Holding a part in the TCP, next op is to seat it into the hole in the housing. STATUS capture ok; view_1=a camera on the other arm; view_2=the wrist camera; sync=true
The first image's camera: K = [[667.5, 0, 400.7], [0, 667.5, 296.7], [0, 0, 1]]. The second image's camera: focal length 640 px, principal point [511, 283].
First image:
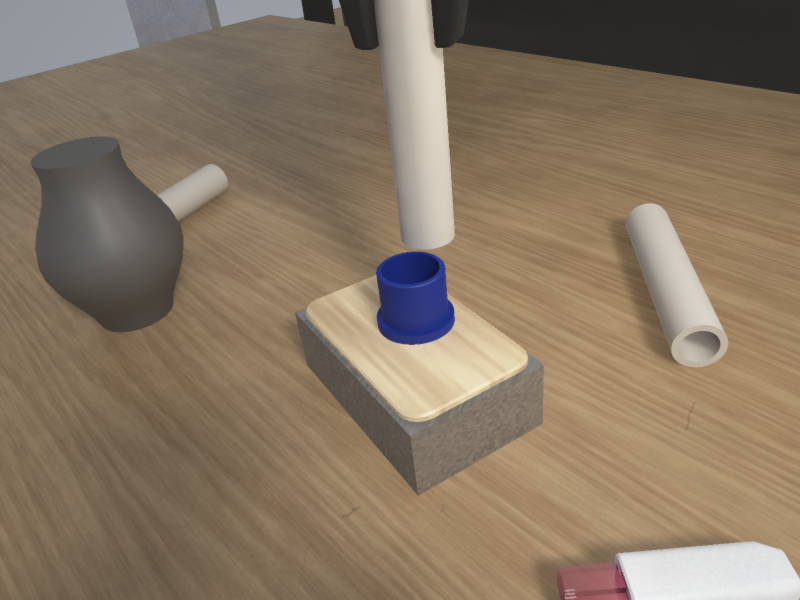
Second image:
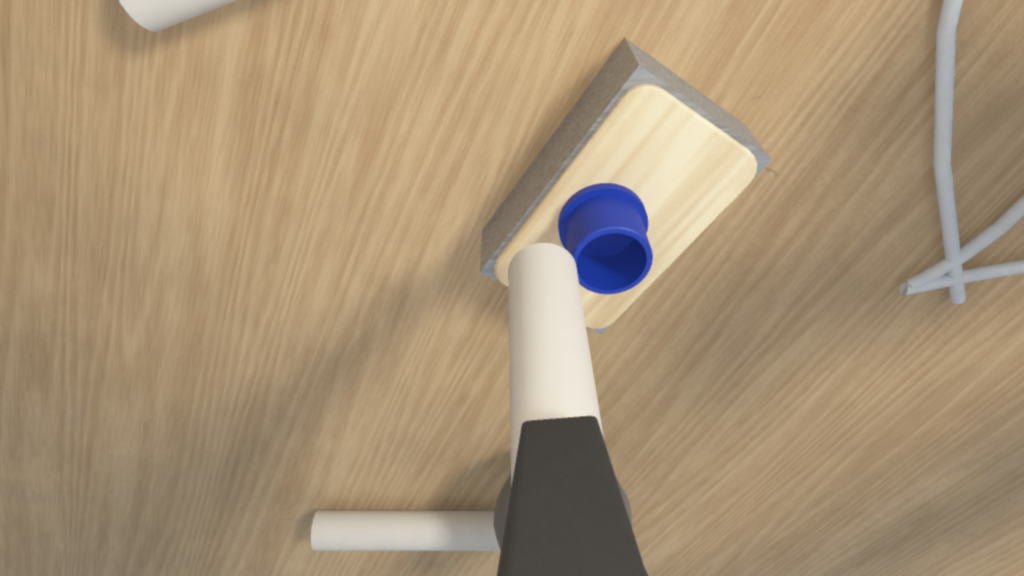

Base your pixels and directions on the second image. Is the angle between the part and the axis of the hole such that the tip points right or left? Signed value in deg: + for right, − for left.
0
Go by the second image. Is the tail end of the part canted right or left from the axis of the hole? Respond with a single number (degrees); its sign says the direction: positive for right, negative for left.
0
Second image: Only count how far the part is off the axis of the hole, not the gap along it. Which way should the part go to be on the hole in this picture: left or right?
right
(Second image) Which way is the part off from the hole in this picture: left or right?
left
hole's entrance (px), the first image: [410, 268]
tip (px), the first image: [427, 236]
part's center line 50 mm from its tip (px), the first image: [415, 95]
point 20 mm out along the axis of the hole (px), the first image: [404, 214]
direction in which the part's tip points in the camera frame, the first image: [0.10, 0.83, 0.55]
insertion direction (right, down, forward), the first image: [0.10, 0.83, 0.55]
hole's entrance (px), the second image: [611, 262]
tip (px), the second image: [542, 271]
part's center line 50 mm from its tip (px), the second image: [553, 406]
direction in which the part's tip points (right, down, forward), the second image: [-0.01, -0.60, 0.80]
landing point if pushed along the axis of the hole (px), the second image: [541, 268]
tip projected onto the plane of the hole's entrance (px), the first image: [428, 239]
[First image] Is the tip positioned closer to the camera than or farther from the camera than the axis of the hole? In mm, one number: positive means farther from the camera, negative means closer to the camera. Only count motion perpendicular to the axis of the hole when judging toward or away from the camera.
18.2
